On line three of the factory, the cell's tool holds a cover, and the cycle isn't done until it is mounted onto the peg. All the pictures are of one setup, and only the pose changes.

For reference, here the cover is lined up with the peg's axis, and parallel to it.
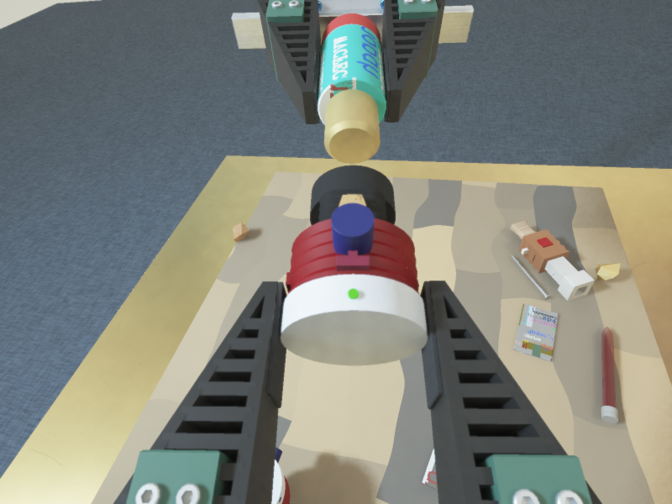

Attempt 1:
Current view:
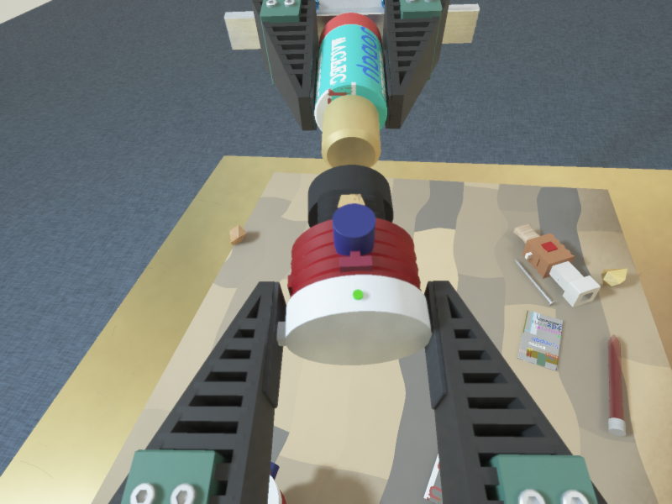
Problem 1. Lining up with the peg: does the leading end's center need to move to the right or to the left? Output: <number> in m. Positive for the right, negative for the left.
0.0008
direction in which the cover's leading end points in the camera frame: [-0.03, -0.83, 0.55]

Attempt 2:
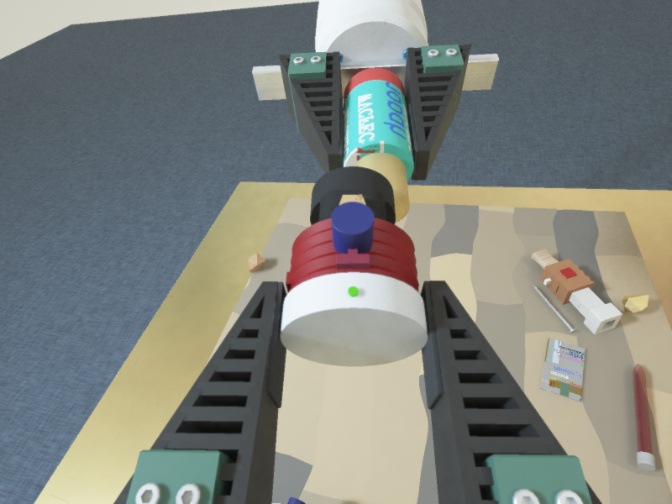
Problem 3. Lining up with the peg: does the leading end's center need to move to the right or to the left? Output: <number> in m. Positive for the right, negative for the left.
0.0102
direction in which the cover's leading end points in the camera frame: [0.02, -0.82, 0.58]

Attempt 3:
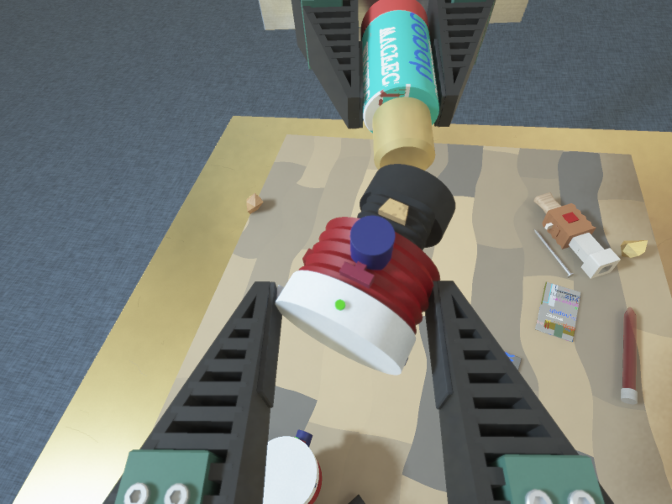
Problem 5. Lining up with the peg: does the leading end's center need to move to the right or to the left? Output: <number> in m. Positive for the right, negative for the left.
-0.0022
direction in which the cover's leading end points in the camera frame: [0.47, -0.81, 0.35]

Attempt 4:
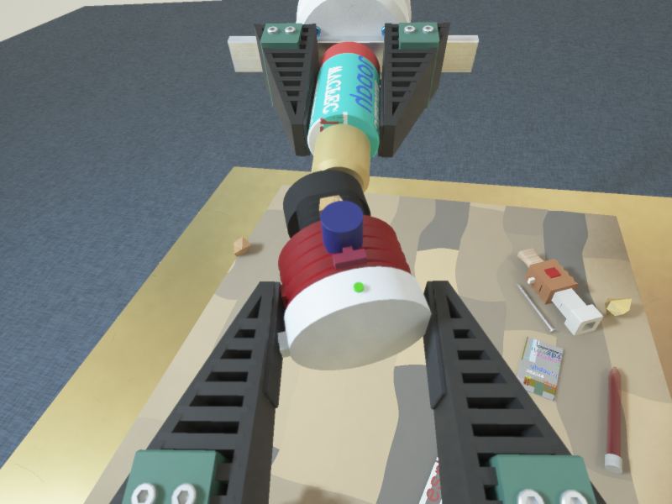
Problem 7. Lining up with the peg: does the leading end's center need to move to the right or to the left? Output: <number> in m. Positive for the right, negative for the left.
0.0053
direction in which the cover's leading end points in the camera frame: [-0.22, -0.77, 0.60]

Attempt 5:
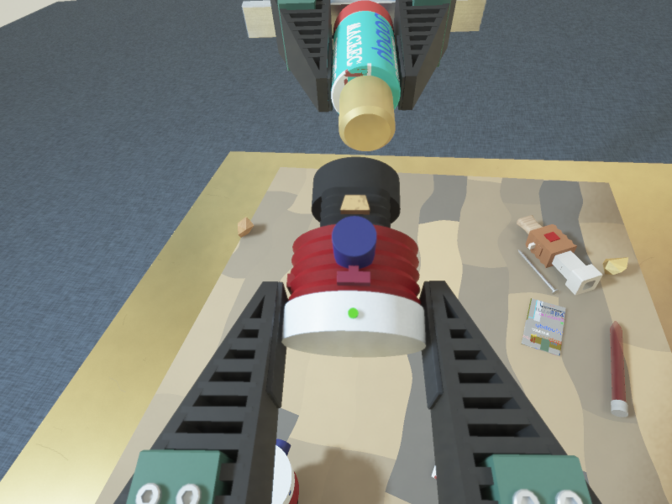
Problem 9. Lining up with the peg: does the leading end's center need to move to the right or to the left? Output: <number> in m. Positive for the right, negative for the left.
0.0044
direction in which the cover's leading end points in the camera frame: [0.04, -0.92, 0.40]

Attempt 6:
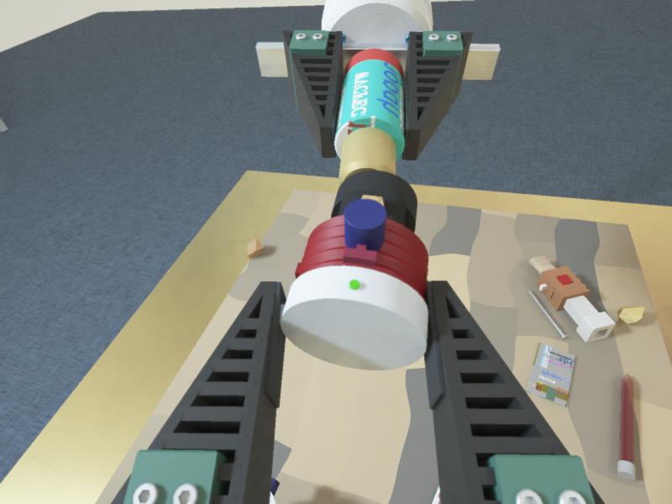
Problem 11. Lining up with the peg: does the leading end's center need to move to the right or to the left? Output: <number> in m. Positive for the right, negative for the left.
-0.0039
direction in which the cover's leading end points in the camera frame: [0.19, -0.77, 0.61]

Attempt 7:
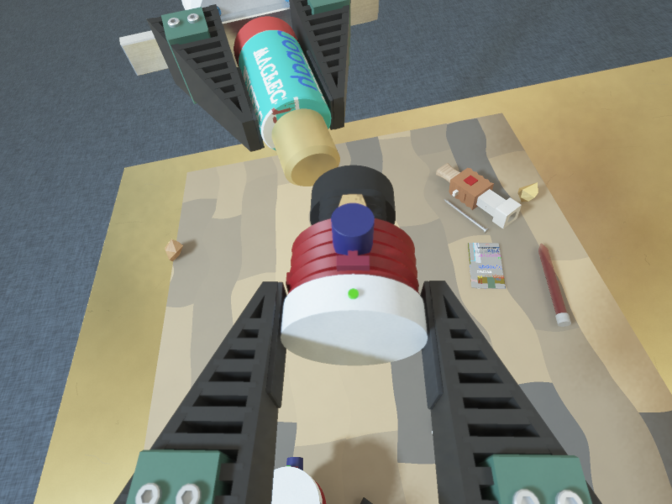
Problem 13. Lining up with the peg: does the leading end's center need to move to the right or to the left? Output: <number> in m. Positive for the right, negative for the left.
-0.0095
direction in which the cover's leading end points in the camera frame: [0.02, -0.83, 0.56]
